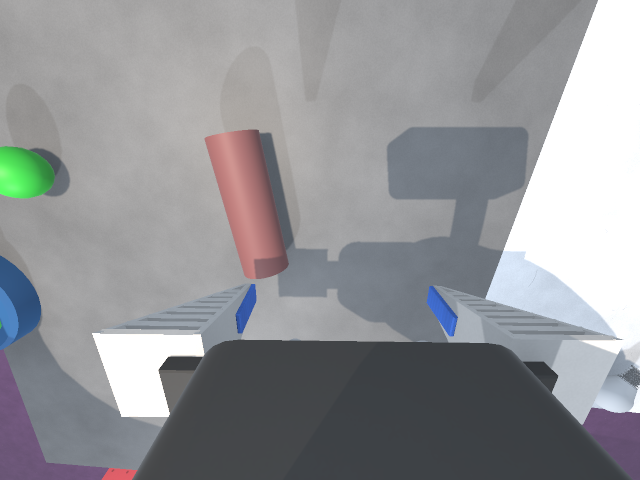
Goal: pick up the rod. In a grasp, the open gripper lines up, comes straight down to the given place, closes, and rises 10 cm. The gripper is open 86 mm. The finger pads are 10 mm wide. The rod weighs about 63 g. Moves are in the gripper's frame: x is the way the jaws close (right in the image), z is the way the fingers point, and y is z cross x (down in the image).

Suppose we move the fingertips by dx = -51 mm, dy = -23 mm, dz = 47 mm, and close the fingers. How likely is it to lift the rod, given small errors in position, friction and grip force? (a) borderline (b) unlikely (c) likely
a
